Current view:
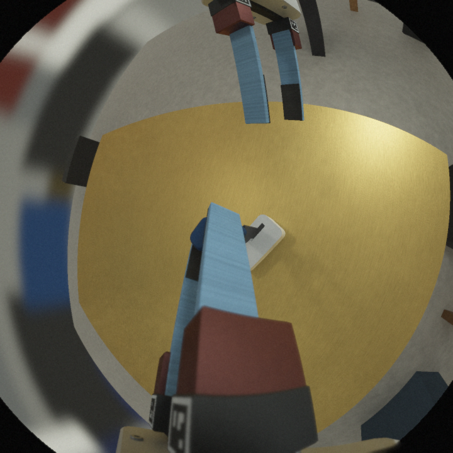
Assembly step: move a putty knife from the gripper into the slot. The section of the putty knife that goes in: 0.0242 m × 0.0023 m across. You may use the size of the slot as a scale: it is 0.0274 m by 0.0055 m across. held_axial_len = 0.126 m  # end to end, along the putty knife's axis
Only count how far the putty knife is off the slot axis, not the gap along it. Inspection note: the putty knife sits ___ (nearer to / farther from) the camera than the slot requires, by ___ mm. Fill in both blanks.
Farther from, 5 mm

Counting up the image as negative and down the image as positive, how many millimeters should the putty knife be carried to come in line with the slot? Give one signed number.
-5 mm

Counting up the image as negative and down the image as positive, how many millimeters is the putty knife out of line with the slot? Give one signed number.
+5 mm

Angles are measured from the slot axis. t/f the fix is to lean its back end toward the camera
false

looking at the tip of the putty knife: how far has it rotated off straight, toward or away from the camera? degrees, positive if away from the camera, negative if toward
+3°

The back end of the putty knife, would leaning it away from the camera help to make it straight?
Yes
